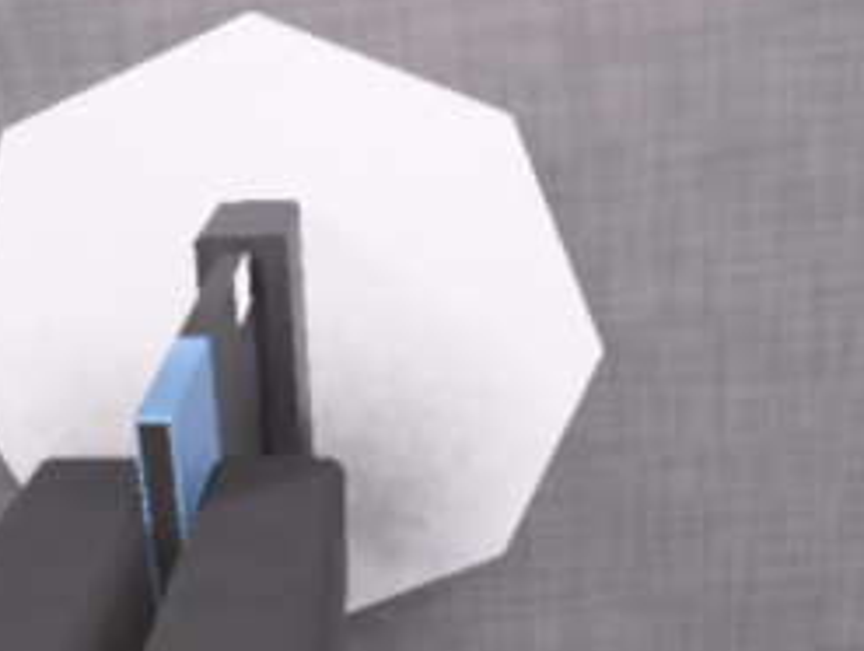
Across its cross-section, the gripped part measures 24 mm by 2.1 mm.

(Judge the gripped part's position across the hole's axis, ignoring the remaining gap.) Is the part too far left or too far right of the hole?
left
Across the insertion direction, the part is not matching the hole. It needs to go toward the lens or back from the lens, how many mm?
Back from the lens, 1.8 mm.
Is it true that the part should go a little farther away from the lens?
Yes
